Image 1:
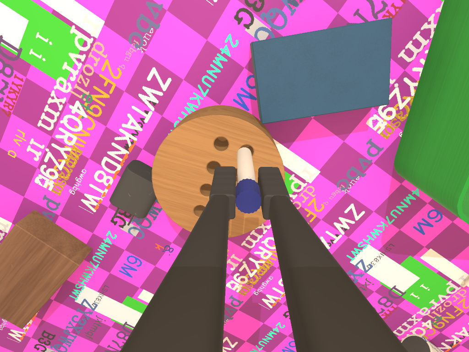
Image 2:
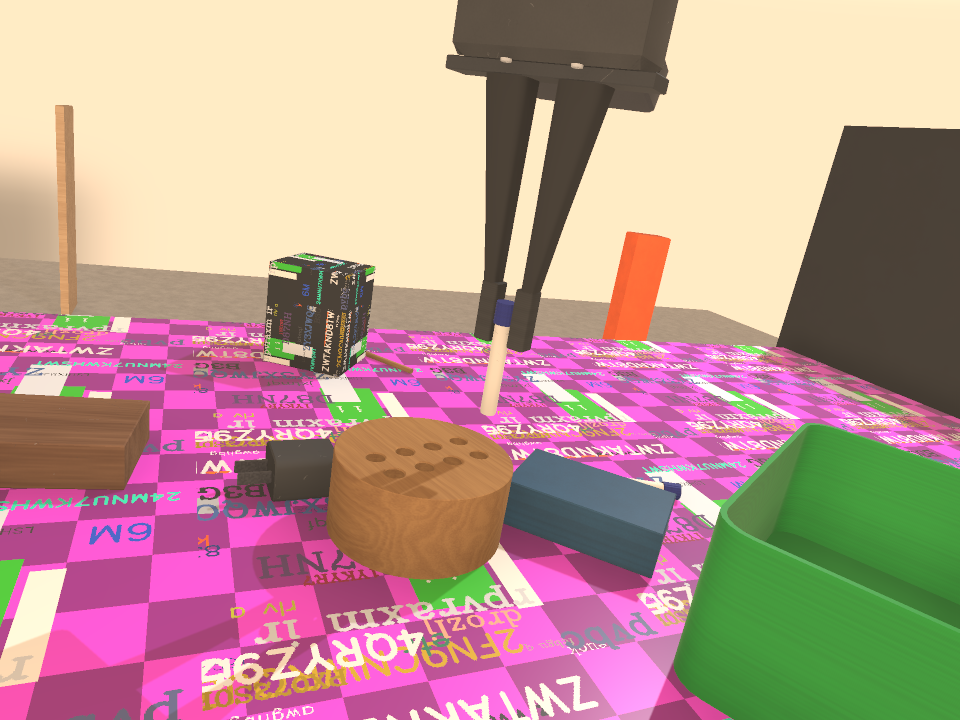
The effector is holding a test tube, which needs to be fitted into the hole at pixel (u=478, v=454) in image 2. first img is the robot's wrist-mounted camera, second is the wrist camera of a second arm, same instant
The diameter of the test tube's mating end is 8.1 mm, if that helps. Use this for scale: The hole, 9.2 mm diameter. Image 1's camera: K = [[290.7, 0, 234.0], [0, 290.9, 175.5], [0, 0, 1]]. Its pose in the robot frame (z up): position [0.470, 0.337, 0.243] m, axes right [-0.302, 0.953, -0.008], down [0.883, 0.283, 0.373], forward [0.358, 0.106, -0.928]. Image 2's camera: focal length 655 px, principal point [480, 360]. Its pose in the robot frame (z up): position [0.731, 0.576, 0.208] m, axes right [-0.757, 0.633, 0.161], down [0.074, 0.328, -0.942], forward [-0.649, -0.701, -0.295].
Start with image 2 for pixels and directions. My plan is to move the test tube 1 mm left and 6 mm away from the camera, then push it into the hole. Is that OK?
No. That move goes the wrong way. Move the test tube 1 mm left and 6 mm toward the camera. Then slide it straight in.
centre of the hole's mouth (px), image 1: [246, 152]
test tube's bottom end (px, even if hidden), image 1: [244, 153]
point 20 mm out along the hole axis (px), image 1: [247, 162]
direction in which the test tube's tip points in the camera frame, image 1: [0.00, -0.39, 0.92]
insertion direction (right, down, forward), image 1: [0.01, -0.37, 0.93]
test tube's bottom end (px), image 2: [487, 412]
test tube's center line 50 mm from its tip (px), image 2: [504, 317]
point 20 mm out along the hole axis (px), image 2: [485, 418]
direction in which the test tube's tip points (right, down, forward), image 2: [-0.16, 0.94, 0.31]
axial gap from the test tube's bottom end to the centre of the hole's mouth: 21 mm
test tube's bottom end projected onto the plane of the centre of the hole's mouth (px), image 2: [481, 449]
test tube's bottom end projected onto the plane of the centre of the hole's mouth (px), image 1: [243, 143]
